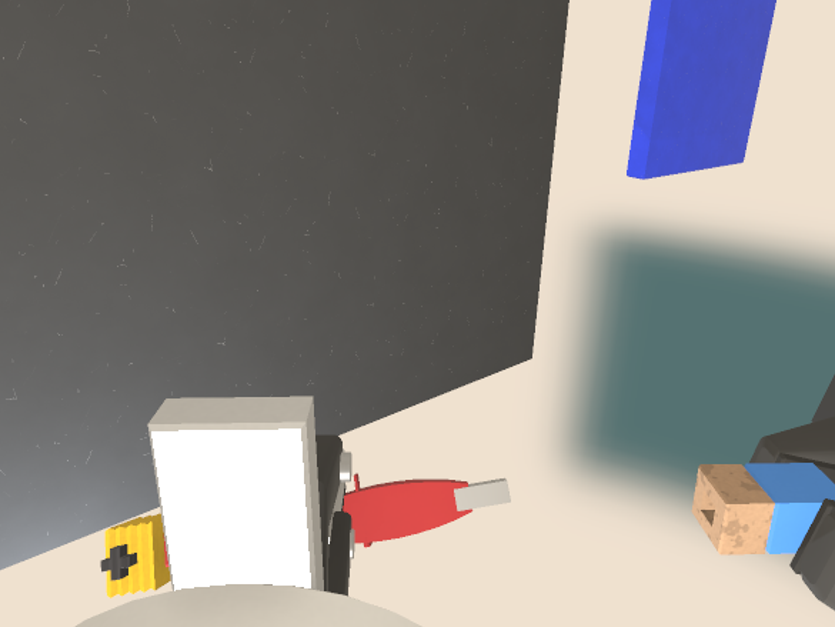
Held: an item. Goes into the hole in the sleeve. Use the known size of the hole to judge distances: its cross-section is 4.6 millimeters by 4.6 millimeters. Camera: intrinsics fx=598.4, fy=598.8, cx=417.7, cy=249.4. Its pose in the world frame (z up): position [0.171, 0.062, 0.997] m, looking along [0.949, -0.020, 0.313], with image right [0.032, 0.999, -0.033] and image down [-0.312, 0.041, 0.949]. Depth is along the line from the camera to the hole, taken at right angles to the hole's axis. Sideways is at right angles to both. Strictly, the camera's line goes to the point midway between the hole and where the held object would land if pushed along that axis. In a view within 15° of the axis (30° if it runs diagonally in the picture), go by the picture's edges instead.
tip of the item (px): [508, 489]
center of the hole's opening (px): [707, 508]
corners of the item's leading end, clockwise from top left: [505, 477], [507, 480], [511, 502], [509, 498]
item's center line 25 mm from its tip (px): [385, 510]
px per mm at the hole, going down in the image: 5.8
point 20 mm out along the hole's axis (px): [604, 510]
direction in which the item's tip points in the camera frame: [0.98, -0.17, -0.01]
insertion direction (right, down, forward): [1.00, -0.01, 0.02]
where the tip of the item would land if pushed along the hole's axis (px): [693, 486]
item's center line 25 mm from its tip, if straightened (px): [383, 491]
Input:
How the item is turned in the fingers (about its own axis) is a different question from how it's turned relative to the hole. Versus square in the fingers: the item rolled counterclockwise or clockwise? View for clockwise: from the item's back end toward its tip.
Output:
counterclockwise
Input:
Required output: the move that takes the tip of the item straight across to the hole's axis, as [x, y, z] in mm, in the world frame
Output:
[-6.1, 0.3, 0.0]
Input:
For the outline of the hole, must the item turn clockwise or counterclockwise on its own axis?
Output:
clockwise
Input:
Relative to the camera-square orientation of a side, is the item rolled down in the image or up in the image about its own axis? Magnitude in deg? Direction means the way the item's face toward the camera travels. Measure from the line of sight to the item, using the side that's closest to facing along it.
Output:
Unclear from this view: probably between 8.0 deg up and 23.0 deg down. I'd look again from closer, or from another side.
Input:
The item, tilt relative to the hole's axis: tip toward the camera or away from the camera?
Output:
toward
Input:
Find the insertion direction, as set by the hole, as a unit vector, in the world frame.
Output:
[0.06, 1.00, -0.03]
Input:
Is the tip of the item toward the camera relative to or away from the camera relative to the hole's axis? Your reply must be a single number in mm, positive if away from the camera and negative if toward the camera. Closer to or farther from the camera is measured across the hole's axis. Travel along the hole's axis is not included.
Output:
4.6
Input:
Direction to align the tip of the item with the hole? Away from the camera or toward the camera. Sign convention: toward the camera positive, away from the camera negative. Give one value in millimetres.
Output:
4.6
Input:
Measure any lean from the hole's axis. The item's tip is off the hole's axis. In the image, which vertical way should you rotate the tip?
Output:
Down
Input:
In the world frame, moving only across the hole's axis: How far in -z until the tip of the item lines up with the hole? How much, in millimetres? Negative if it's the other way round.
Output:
0.0
